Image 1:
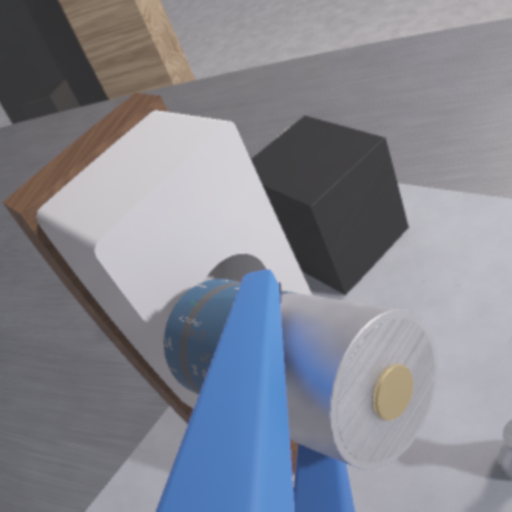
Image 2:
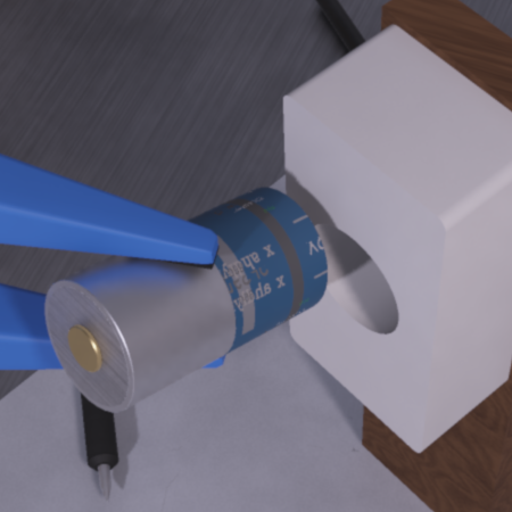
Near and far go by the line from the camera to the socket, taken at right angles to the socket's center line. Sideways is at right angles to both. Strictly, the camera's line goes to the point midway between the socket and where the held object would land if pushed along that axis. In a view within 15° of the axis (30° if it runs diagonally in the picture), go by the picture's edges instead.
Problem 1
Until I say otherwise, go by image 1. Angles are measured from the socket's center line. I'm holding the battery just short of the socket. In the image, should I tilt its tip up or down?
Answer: Up
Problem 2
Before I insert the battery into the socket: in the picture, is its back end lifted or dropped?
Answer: Lifted
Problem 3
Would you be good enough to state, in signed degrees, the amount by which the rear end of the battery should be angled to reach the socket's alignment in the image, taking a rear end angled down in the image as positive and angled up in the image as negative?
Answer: +5°
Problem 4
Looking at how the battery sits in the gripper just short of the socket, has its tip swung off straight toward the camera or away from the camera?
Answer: Its tip has swung 14° away from the camera.
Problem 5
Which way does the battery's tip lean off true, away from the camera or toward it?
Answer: Away
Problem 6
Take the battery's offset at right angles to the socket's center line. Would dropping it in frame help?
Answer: No
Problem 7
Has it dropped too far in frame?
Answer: Yes
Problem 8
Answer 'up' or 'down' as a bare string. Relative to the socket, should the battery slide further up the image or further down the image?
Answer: up
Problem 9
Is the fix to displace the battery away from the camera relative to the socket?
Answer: Yes
